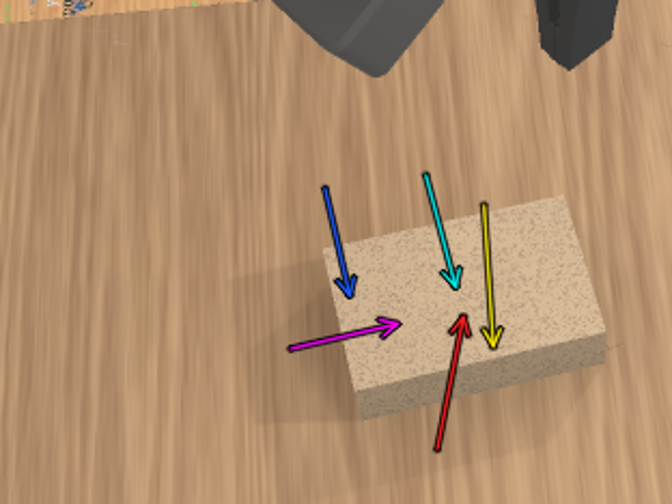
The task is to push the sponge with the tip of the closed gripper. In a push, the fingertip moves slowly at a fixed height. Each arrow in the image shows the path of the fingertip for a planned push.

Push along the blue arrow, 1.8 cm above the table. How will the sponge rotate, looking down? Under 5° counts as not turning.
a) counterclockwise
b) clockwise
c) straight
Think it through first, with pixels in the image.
The push goes from (324, 187) to (349, 295).
In the image, it goes mostly down.
The center of mass is at (464, 306). Projected to the push's height, it's at (463, 301).
The push's line passes left of the center of mass.
Pushing down, left of the center of mass, turns it counterclockwise.
Answer: a
